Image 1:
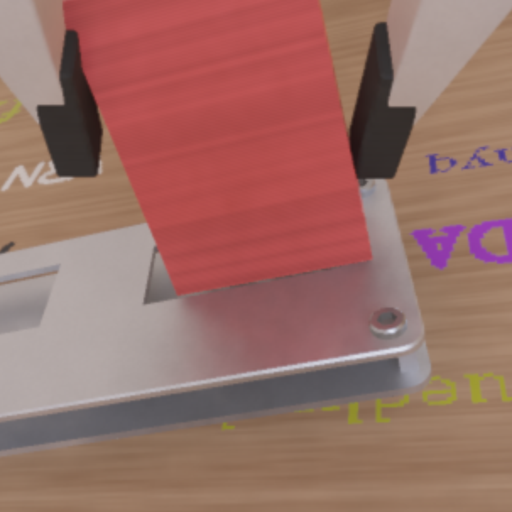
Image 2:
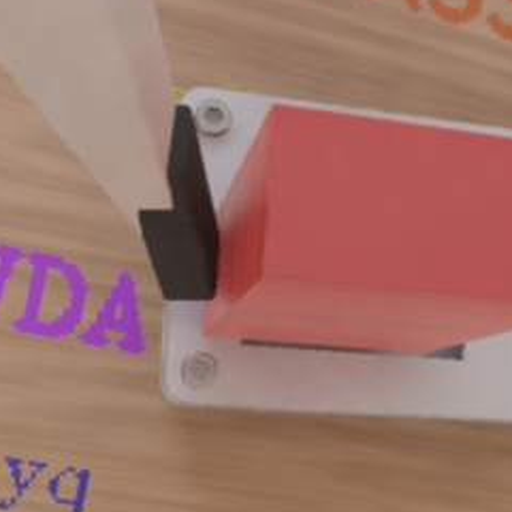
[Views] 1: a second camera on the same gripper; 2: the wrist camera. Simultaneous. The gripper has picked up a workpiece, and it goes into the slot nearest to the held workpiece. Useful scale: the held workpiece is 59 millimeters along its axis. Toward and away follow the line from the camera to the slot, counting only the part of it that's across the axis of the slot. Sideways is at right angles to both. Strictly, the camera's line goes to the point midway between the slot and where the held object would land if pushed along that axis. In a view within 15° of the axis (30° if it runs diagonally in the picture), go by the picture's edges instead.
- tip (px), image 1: x=272, y=249
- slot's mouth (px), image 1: x=239, y=255
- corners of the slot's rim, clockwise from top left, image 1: x=153, y=246, x=332, y=209, x=340, y=267, x=142, y=305
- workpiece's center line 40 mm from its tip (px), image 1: x=216, y=66
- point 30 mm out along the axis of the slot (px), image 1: x=195, y=126
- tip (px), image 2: x=319, y=291
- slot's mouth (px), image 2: x=358, y=296
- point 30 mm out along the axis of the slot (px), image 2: x=414, y=266
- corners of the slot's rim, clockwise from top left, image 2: x=246, y=229, x=467, y=251, x=464, y=360, x=240, y=345
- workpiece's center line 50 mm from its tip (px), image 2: x=414, y=228
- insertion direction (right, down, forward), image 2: [-0.26, 0.06, 0.96]
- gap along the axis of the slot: 0.1 mm
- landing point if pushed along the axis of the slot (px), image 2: x=319, y=291
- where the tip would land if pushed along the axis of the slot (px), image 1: x=272, y=250
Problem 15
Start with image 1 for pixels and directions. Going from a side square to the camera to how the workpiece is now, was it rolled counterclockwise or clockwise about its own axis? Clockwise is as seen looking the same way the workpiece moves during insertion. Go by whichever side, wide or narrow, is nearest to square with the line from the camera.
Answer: clockwise
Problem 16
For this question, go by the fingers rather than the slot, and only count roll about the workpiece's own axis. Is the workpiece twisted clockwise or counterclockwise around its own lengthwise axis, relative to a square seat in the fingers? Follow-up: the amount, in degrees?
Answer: clockwise, 3°
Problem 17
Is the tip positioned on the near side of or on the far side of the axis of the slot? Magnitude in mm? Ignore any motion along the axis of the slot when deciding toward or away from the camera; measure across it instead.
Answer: near side, 1.7 mm
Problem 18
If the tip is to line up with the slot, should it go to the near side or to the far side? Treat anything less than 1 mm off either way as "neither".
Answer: far side
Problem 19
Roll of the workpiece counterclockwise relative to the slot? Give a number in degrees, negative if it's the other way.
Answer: 0
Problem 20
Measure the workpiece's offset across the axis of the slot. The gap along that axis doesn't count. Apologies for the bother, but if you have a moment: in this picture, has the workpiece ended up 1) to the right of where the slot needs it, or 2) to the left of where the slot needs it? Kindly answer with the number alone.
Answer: 1
